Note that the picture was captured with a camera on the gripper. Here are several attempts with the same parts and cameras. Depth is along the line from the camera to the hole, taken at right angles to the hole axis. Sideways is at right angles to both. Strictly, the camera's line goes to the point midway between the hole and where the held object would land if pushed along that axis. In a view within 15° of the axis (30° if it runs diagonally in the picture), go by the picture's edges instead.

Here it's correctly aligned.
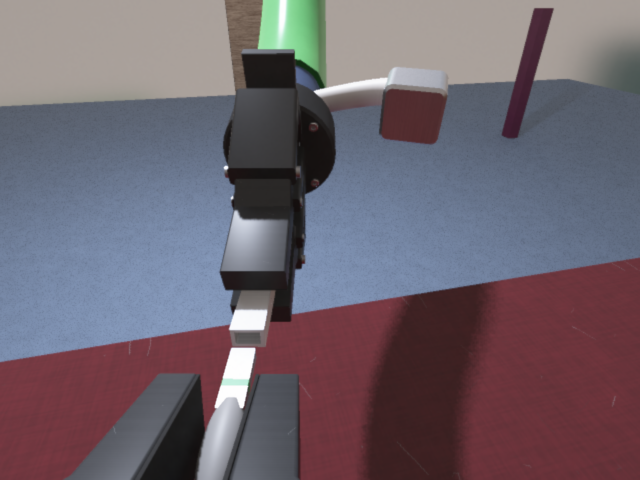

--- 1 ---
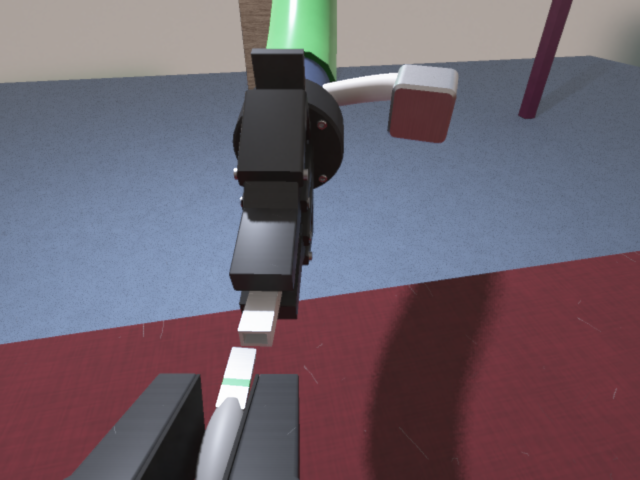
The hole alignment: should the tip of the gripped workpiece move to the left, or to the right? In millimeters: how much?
2.2 mm right
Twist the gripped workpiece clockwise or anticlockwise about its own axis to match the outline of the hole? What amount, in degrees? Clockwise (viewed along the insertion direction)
6.3 deg anticlockwise
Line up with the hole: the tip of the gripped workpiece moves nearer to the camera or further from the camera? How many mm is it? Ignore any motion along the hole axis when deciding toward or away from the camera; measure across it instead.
5.0 mm further
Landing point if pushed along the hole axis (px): (251, 326)

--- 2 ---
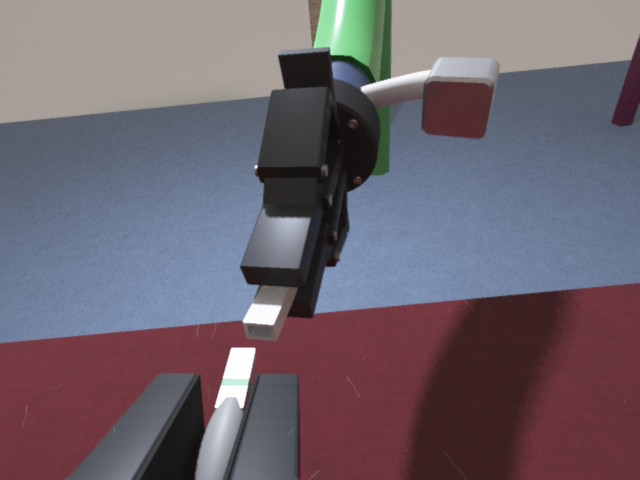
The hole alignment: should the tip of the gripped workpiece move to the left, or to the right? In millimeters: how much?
1.6 mm right
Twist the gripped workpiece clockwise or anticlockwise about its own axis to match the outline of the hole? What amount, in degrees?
4.5 deg anticlockwise
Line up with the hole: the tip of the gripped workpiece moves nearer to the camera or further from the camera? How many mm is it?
1.5 mm further
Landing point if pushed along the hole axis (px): (256, 326)
